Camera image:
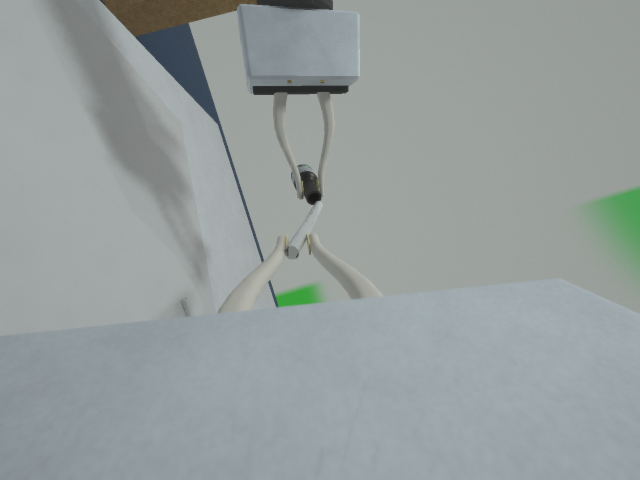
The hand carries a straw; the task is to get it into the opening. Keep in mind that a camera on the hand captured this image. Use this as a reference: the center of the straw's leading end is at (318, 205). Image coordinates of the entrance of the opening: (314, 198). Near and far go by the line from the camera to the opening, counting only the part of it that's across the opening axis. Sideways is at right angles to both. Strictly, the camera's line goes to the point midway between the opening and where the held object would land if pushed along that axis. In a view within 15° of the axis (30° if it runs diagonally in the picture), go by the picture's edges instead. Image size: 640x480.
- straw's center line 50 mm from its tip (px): (312, 216)
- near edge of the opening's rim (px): (311, 193)
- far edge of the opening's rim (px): (316, 202)
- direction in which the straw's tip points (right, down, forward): [0.12, -0.35, 0.93]
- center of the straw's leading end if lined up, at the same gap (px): (318, 207)
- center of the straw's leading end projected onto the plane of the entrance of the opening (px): (313, 195)
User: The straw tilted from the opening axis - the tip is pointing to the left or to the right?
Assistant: right
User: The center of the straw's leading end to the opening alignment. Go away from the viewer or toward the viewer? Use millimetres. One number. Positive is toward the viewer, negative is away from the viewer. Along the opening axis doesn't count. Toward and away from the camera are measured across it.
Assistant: -2.8
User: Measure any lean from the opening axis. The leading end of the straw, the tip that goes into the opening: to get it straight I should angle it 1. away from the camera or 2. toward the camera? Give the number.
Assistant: 2
